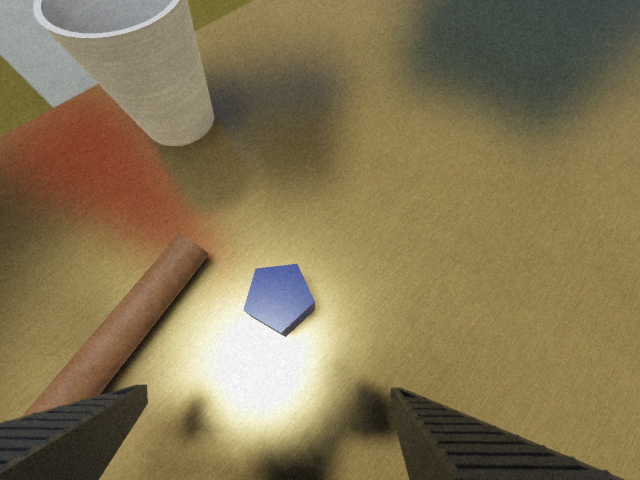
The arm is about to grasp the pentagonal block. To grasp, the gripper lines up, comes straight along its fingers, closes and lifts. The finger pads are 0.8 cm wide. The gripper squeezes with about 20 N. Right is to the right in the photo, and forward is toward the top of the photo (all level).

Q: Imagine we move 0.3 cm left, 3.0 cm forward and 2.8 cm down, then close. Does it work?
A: No
